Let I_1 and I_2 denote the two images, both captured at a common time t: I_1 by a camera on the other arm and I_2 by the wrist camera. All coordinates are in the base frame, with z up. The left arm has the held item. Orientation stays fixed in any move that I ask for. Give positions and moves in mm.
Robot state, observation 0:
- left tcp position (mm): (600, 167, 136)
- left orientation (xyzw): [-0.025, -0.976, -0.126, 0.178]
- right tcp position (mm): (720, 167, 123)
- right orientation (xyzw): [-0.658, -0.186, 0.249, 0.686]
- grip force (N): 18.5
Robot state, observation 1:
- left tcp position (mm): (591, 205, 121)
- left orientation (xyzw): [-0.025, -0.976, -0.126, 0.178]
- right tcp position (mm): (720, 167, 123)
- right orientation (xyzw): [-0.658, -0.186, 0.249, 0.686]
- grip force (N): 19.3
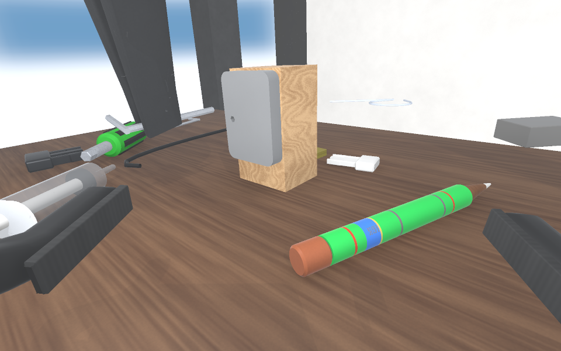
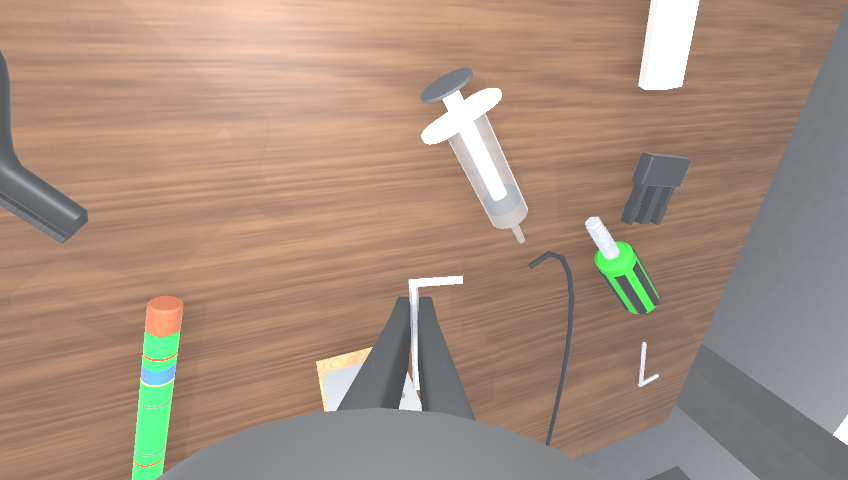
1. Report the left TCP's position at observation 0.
(600, 167, 136)
